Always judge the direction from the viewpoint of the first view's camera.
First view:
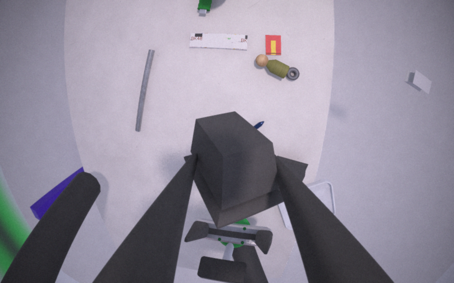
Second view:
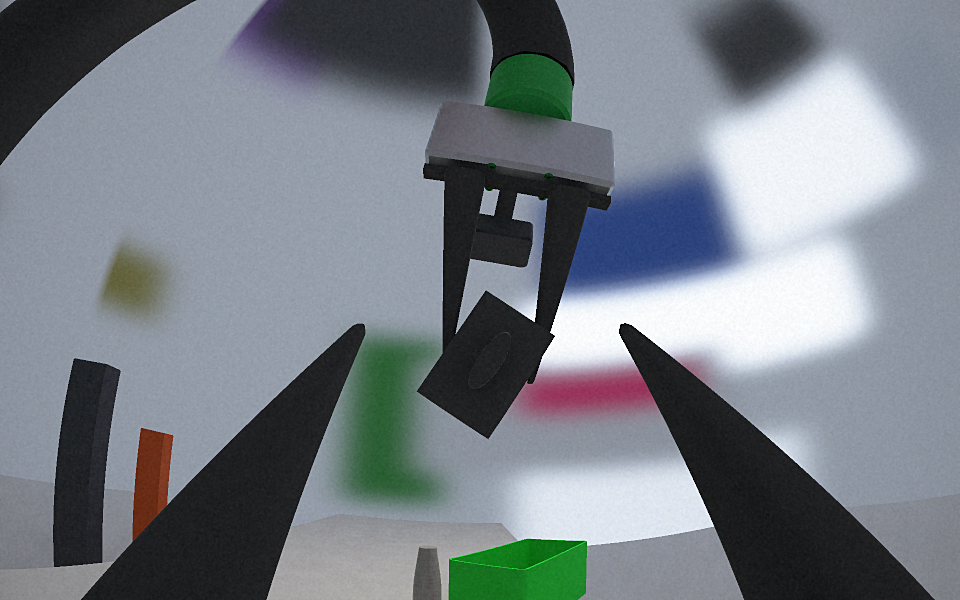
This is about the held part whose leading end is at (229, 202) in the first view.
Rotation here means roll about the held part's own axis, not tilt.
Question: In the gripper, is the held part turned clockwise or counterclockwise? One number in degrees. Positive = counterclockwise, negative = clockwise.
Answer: +24
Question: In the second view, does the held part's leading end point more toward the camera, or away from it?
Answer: toward
